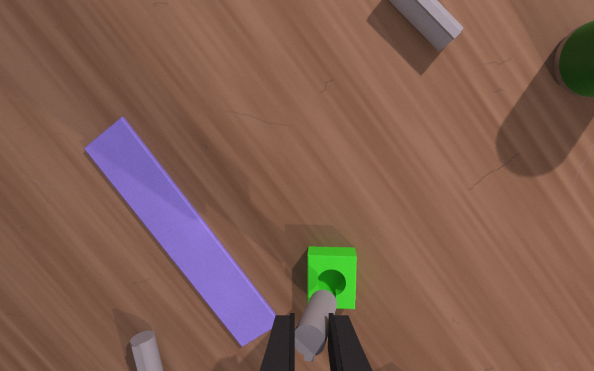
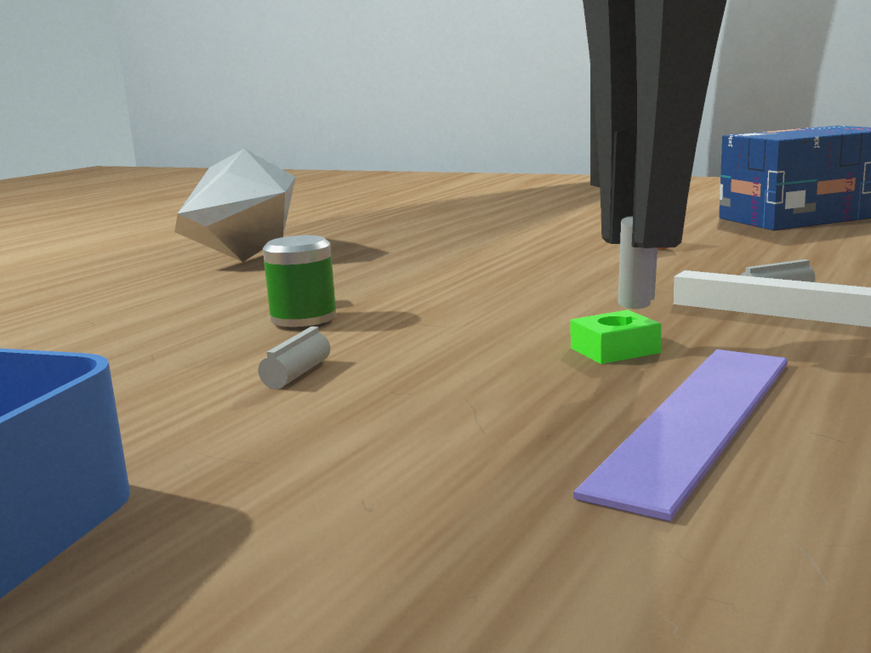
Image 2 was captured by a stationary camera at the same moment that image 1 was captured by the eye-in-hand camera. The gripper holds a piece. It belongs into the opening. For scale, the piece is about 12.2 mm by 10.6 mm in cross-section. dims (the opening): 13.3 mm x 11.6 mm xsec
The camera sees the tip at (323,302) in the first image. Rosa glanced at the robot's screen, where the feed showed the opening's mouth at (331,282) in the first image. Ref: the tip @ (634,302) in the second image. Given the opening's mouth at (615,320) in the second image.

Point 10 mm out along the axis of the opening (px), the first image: (331,294)
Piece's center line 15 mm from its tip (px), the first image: (316,320)
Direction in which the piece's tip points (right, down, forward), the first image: [0.24, -0.13, 0.96]
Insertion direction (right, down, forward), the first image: [0.08, -0.20, 0.98]
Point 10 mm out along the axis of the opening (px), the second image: (615,291)
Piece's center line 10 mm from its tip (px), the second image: (635,274)
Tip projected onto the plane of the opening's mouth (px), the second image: (634,320)
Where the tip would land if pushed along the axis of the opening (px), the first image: (323,294)

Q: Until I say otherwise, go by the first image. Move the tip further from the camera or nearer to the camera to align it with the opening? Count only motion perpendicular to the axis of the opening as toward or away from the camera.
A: Nearer

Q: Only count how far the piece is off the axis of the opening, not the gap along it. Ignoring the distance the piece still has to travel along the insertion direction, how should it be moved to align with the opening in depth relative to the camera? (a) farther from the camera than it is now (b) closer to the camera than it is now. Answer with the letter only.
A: b

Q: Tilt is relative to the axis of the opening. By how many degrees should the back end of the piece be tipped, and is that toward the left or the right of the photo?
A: 9°, toward the right.

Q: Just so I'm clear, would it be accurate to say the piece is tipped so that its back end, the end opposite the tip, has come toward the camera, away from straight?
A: Yes

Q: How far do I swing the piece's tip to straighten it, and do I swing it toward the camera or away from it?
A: 4°, toward the camera

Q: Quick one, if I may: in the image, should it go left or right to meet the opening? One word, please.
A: right

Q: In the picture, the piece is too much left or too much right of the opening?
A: Too much left
